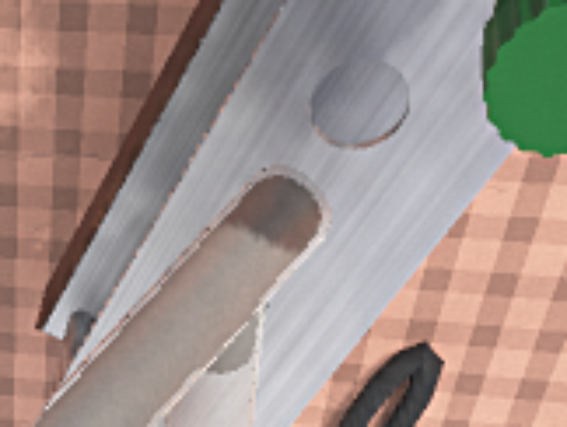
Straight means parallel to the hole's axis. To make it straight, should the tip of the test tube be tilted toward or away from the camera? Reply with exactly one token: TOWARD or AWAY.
AWAY

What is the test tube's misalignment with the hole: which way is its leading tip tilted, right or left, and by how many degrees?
Right, 32.1 degrees

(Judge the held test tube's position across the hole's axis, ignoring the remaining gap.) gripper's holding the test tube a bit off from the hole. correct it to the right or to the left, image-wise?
to the right

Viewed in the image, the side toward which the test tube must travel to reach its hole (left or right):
Right

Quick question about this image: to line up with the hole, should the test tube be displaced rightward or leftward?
It should be displaced rightward.

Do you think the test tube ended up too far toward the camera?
No

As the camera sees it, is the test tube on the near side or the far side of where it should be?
the far side
